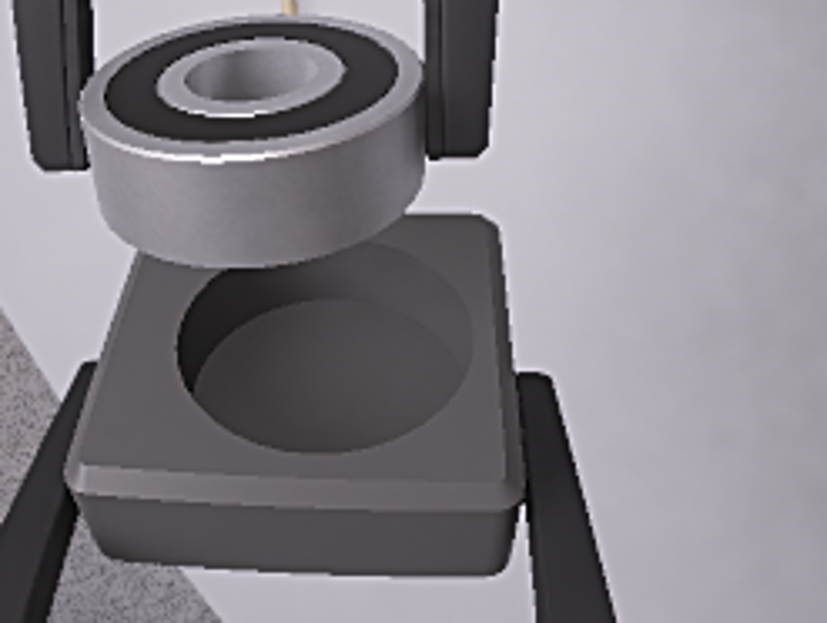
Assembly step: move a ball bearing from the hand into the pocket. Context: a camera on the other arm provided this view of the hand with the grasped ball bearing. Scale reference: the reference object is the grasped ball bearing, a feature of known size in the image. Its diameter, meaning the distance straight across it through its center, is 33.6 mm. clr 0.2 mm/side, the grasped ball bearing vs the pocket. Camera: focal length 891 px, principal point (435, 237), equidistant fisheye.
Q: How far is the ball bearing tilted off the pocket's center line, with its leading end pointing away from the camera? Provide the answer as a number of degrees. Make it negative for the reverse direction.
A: -6
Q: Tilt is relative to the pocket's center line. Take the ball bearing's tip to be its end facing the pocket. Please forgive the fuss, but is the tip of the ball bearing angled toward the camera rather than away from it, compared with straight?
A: Yes
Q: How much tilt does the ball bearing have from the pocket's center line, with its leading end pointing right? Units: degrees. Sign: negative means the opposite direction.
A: 0
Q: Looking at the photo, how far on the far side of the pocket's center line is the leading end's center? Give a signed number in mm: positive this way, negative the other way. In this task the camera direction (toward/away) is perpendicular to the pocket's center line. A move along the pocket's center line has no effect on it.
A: 4.1
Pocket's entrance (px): (324, 333)
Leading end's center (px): (260, 170)
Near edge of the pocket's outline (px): (340, 452)
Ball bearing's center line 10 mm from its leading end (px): (251, 81)
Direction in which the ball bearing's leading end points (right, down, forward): [-0.01, 0.83, 0.56]
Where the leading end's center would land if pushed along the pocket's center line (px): (275, 312)
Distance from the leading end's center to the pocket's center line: 6.7 mm
